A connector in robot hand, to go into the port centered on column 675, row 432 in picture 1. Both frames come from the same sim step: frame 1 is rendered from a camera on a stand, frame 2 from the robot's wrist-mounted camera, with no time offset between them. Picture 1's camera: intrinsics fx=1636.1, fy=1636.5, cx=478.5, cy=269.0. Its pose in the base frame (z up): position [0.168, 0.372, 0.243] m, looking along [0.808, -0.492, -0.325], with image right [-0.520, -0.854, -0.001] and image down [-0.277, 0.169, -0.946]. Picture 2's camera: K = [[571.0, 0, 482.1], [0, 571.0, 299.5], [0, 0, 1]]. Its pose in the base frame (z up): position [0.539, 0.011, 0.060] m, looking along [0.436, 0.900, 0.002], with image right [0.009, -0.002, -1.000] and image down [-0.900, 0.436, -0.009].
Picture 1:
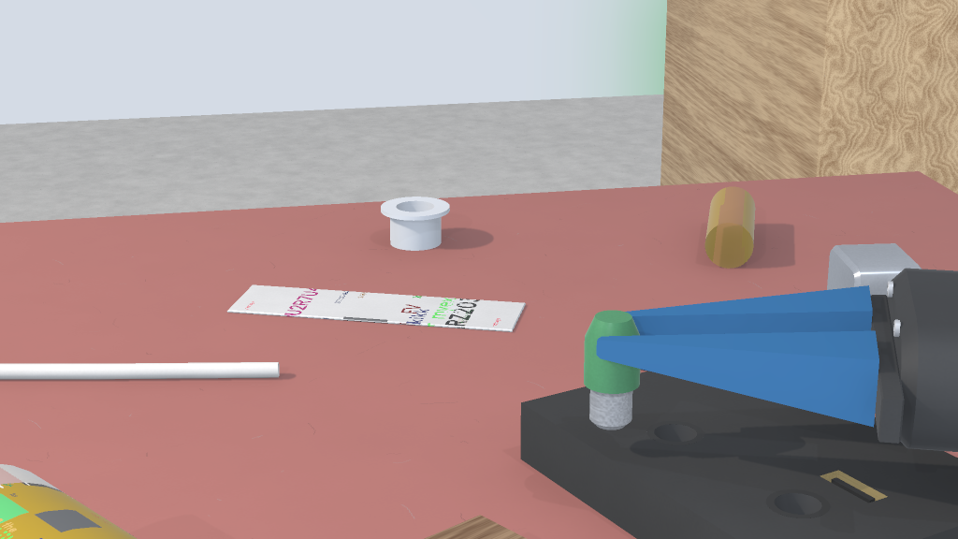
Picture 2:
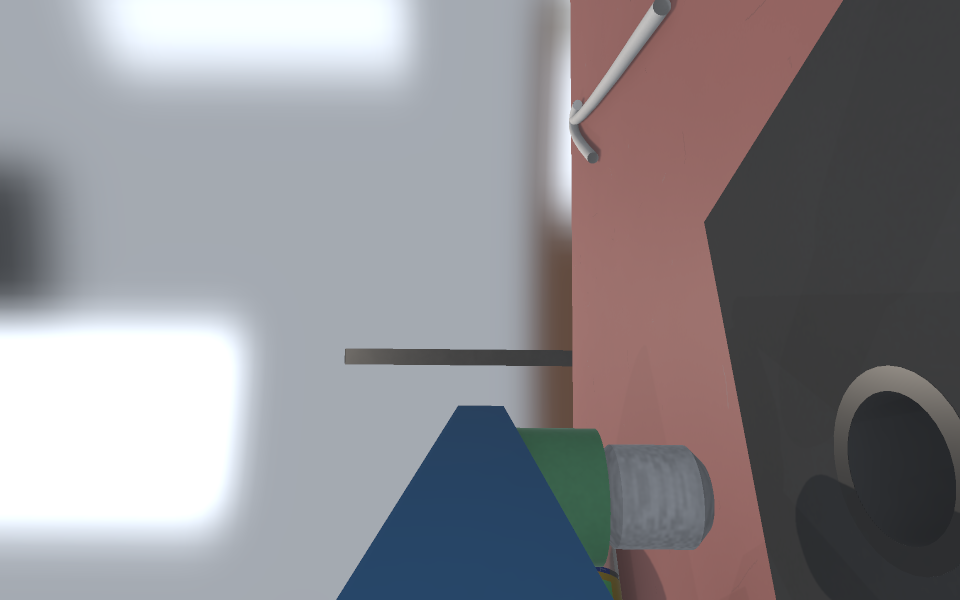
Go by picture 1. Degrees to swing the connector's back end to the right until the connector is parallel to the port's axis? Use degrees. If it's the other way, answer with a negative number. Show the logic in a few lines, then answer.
Leading end at (610, 423)
30 mm back along its center line: (612, 334)
If it were straight, that would be at (612, 334)
The difference has a component of 0.0 px to the left
At about 3.25 px/mm, that's 0.0 / 3.25 = 0.0 mm
Its back end leans asin(0.0 / 30) = 0° that way
So: 0
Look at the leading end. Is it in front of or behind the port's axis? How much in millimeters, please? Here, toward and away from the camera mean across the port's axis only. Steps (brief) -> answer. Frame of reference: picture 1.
Picture 1: leading end at (610, 423), port at (675, 432)
Picture 2: leading end at (700, 496), port at (895, 466)
Let g be the gap along the axis, d the offset away from picture 1's camera, and s the offset to the right in picture 1
s ≈ -20.7 mm
In picture 1 it looks 1.7 mm out along the axis: 0.91 g + 0.41 d + 0.01 s = 1.7
In picture 2 it looks 4.1 mm across the axis (down is positive): -0.89 d + 0.46 s = 4.1
Solving: g = 9.0 mm, d = -15.3 mm
So: 15.3 mm in front
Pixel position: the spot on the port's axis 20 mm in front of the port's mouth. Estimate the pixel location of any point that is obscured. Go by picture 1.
(677, 375)
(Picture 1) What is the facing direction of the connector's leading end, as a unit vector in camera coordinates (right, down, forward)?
[0.00, 0.95, 0.32]
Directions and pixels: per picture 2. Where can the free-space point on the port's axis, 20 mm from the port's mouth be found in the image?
(680, 464)
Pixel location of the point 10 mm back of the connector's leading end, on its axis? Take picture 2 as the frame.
(626, 495)
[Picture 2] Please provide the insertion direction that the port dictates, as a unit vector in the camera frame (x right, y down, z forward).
[1.00, 0.01, 0.00]
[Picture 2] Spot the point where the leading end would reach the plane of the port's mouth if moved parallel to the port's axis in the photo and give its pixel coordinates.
(768, 496)
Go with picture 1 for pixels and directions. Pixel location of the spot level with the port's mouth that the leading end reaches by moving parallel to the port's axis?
(609, 450)
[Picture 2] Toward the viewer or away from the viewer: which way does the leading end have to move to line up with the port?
toward
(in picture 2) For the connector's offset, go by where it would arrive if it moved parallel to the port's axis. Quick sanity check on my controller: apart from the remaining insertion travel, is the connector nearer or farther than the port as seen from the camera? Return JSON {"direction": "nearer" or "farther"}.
{"direction": "farther"}
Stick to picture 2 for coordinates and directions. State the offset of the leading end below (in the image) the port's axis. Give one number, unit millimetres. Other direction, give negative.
3.3
